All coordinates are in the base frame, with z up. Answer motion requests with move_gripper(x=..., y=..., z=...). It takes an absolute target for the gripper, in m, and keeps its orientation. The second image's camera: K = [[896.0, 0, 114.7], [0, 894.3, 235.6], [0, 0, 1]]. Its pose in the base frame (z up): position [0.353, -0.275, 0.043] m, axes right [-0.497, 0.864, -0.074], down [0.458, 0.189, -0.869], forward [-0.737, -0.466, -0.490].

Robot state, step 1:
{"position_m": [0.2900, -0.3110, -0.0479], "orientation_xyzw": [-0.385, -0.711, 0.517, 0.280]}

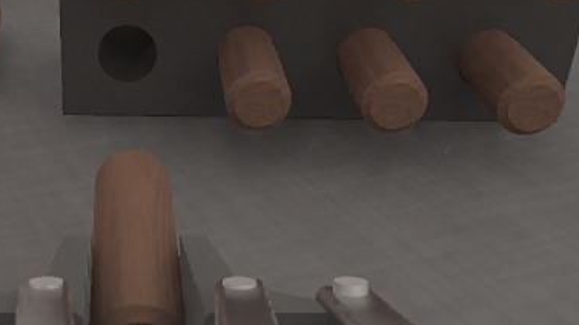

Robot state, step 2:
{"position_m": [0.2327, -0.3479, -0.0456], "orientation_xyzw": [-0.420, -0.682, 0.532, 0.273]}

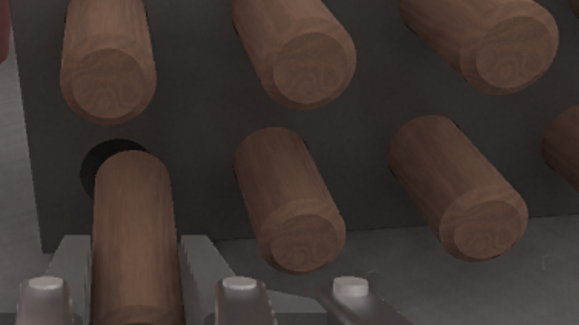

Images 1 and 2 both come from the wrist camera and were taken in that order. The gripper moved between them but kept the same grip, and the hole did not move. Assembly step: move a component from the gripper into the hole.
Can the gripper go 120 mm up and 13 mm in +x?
move_gripper(x=0.2457, y=-0.3479, z=0.0744)
